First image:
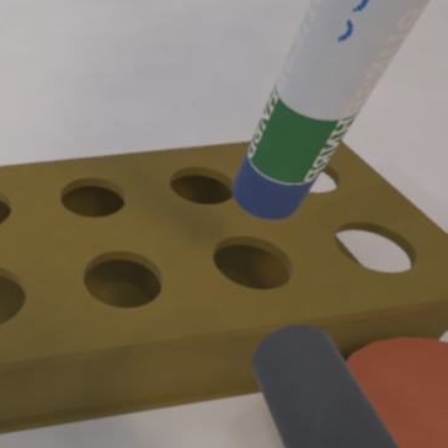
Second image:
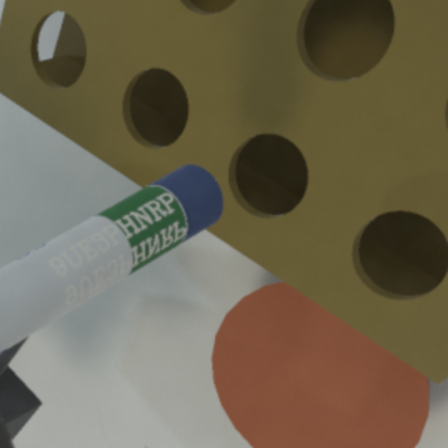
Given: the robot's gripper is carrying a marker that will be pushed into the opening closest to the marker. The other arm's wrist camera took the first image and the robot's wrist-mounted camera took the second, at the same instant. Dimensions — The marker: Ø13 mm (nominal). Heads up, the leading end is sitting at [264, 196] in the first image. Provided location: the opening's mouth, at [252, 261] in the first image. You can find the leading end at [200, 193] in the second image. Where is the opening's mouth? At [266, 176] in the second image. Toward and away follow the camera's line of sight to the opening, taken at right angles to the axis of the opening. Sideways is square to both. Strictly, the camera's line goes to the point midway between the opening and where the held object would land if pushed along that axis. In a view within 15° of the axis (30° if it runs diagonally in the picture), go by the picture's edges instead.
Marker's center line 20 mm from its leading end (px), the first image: [306, 116]
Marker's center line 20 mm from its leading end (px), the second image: [126, 237]
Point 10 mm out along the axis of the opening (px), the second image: [239, 189]
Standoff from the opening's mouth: 18.8 mm
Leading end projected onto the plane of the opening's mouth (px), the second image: [252, 170]
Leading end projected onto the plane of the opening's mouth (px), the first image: [239, 264]
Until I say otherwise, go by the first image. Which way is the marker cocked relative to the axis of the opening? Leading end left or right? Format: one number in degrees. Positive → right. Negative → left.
-5
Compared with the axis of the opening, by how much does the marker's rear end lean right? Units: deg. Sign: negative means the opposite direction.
+5
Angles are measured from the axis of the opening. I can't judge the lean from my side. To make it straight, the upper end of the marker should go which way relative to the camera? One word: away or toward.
away
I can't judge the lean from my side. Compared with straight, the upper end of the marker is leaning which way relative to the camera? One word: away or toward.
toward
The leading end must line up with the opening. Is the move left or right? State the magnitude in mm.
2.3 mm right
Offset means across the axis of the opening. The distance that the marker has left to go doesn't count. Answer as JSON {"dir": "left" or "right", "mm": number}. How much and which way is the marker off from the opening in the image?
{"dir": "left", "mm": 2.3}
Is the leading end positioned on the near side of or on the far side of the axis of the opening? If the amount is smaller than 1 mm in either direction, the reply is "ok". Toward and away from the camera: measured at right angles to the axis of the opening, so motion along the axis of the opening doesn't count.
Near side
